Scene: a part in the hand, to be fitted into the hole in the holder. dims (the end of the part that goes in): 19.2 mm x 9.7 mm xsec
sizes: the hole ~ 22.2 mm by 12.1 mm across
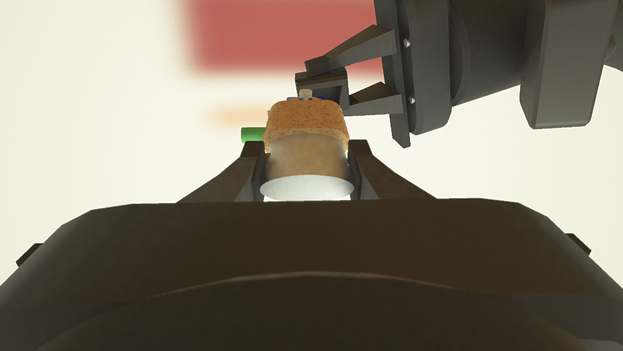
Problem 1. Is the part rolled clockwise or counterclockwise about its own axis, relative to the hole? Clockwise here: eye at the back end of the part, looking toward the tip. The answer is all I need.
Clockwise

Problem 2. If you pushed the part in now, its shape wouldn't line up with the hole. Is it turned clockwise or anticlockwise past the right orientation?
It's turned clockwise past it.

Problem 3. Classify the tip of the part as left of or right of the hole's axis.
Left

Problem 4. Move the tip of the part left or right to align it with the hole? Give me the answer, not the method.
Right

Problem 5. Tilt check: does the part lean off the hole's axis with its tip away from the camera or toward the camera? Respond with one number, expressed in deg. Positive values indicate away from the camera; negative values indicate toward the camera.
0

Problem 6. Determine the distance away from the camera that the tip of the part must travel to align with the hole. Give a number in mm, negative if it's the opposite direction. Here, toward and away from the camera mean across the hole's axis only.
4

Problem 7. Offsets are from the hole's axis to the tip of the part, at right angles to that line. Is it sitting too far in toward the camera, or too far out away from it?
Too far in toward the camera

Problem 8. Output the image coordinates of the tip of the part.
(305, 104)

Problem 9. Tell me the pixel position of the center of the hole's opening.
(324, 98)

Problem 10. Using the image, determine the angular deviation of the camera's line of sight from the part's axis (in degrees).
19

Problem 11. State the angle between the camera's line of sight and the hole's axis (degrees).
18

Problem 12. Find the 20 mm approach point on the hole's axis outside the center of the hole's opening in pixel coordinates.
(326, 110)

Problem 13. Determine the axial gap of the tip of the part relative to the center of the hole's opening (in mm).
18

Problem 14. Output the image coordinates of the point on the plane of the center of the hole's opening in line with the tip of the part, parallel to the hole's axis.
(305, 93)
